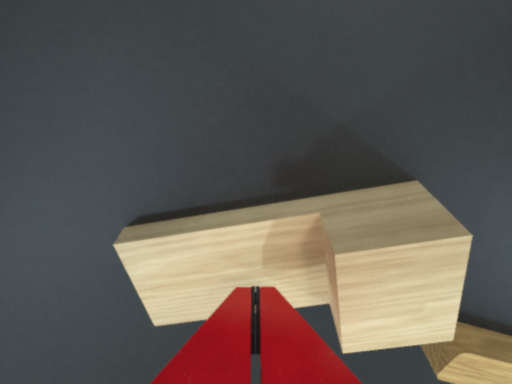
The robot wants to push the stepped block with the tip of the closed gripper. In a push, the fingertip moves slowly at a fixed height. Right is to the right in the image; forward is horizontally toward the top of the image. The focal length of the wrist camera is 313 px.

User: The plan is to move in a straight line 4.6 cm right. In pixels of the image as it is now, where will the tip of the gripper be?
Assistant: (363, 295)

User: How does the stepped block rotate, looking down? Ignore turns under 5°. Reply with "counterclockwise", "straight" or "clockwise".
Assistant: straight

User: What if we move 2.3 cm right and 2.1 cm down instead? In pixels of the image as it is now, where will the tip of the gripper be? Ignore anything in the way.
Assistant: (303, 262)

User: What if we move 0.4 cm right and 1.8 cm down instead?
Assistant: (263, 267)
